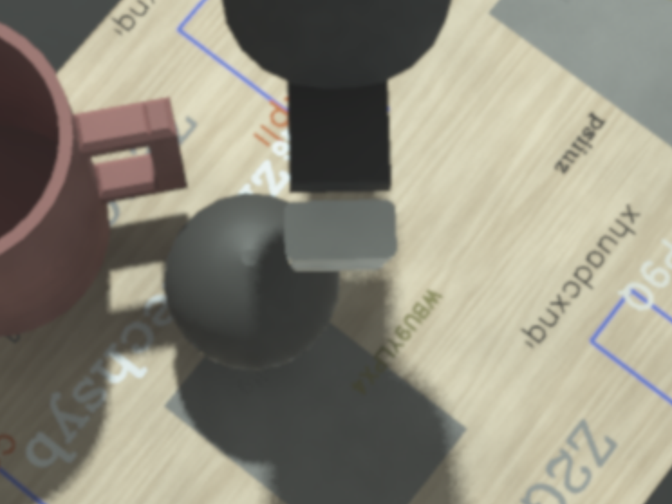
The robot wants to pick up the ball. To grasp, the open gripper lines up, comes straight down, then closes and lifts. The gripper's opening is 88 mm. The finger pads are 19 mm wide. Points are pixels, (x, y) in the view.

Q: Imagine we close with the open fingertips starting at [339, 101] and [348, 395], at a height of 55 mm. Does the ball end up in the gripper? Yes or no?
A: No
